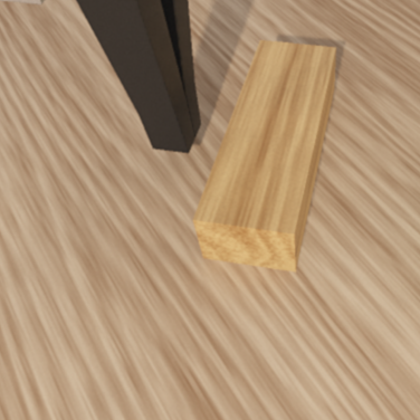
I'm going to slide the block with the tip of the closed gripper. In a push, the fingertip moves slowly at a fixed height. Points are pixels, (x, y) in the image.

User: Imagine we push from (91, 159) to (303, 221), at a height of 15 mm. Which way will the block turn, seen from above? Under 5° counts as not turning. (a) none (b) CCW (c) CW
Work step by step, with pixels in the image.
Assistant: In the image, it goes mostly right.
The center of mass is at (276, 142). Projected to the push's height, it's at (275, 132).
The push's line passes below the center of mass.
Pushing right, below the center of mass, turns it counterclockwise.
Answer: b
